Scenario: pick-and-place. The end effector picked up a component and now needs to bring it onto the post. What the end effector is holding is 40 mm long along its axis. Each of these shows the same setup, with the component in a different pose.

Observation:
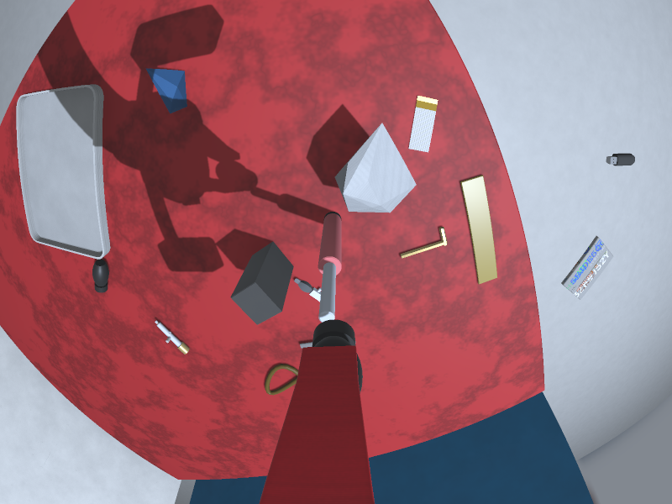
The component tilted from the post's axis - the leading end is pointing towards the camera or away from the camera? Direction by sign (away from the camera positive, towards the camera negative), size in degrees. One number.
3.4

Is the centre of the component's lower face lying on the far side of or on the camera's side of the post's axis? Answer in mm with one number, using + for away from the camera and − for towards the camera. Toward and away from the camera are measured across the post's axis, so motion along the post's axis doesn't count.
-5.6
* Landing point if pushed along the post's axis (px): [334, 310]
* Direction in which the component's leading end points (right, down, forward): [0.01, -0.43, 0.90]

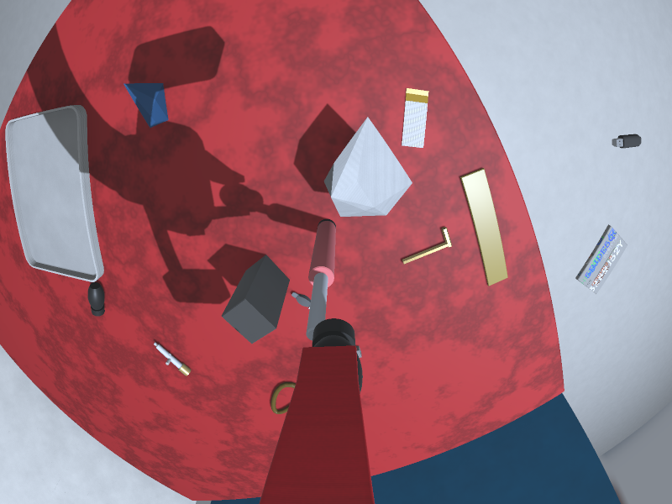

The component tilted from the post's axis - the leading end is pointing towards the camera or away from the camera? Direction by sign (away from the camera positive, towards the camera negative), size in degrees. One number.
-0.3

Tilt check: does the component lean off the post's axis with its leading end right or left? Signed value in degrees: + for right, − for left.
-0.2

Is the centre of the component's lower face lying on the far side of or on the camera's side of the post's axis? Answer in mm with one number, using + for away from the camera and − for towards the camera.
-1.6
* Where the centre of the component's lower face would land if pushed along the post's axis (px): [334, 334]
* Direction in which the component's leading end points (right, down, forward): [0.00, -0.45, 0.89]

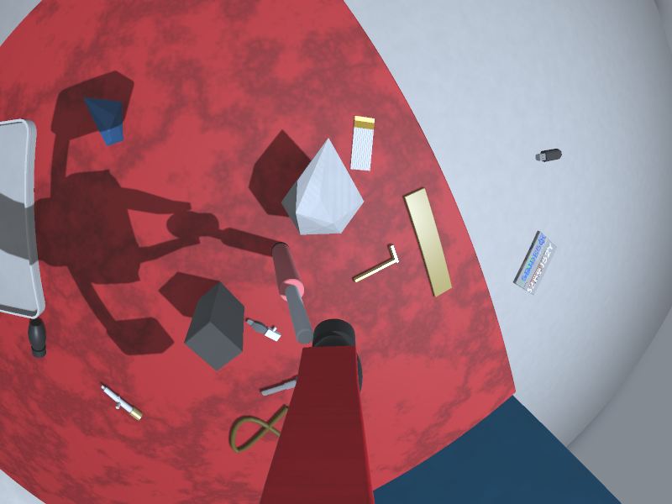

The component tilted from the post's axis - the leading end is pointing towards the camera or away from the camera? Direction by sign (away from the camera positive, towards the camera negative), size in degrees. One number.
-3.4

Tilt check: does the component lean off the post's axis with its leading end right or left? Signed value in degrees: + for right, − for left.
16.5
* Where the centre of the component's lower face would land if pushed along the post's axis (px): [332, 331]
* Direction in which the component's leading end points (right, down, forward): [0.01, -0.44, 0.90]

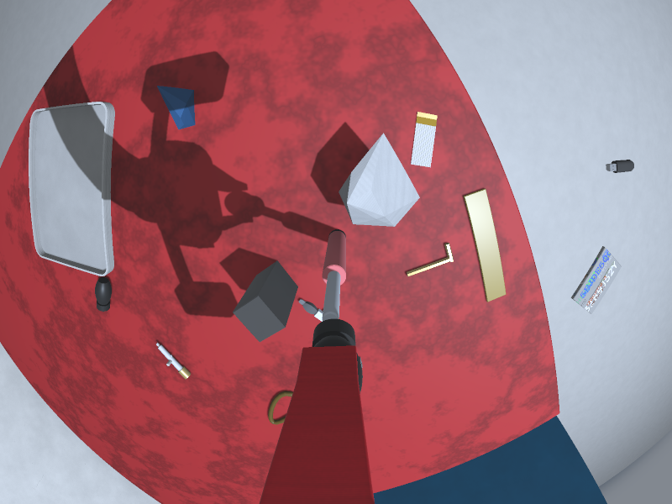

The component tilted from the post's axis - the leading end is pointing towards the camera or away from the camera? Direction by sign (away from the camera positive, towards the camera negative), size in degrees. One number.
-5.4

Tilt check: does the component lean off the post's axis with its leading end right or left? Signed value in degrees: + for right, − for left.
-1.2
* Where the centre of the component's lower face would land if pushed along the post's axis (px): [335, 320]
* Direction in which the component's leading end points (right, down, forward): [0.01, -0.44, 0.90]

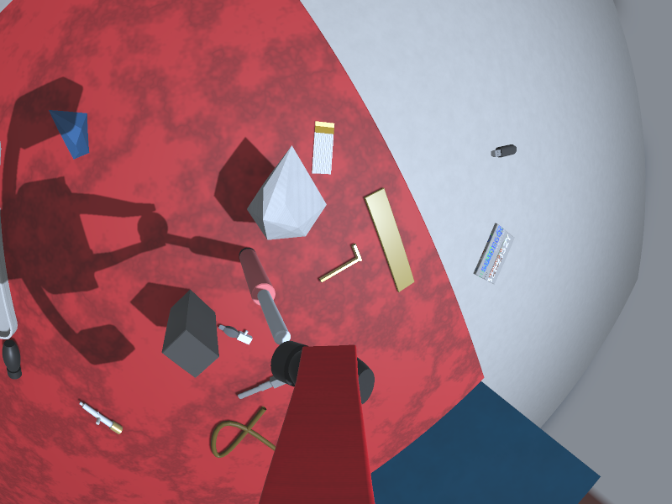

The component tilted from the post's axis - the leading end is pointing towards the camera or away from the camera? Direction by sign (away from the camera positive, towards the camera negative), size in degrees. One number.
2.4

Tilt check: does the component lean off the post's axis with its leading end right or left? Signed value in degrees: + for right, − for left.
-31.7

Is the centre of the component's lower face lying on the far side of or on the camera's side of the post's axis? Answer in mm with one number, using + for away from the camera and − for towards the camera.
1.0
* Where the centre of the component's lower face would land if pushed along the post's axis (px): [278, 342]
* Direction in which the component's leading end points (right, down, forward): [-0.79, -0.03, 0.62]

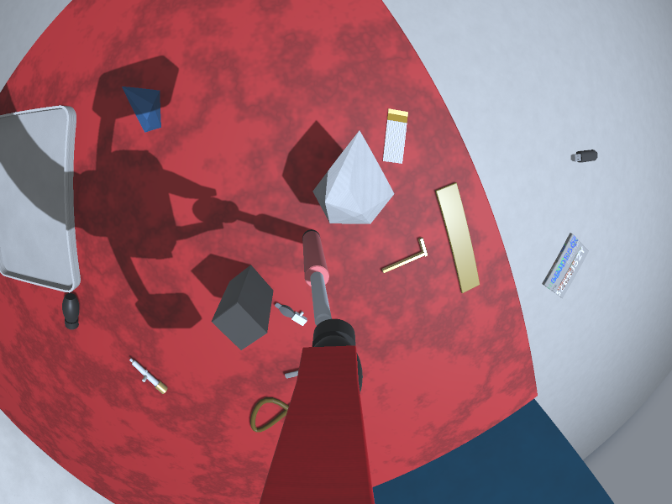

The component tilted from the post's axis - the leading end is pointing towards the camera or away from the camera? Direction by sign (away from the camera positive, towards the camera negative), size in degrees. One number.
-4.5

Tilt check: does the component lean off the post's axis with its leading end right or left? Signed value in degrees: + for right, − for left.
8.1

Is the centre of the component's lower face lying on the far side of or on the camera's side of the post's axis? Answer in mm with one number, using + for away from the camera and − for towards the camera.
1.7
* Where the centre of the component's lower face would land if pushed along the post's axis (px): [332, 323]
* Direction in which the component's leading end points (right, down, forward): [0.01, -0.44, 0.90]

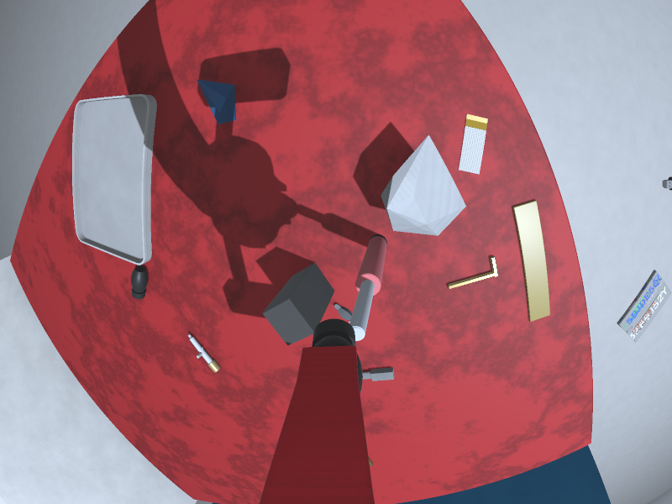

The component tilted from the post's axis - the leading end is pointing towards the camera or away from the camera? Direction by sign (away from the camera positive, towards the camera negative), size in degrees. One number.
-3.1

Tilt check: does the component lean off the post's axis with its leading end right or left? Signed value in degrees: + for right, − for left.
-11.6
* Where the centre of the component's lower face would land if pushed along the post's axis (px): [335, 332]
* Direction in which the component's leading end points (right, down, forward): [0.01, -0.44, 0.90]

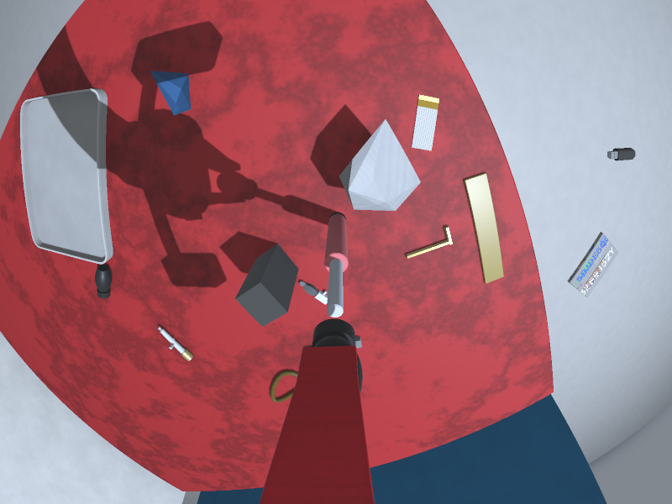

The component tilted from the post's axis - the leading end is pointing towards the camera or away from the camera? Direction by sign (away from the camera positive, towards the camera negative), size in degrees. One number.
0.0

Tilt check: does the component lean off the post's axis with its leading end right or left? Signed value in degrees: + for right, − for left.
0.0

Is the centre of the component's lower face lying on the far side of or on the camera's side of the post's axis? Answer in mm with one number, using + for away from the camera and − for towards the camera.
0.0
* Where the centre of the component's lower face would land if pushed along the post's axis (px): [334, 311]
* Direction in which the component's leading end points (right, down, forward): [0.01, -0.44, 0.90]
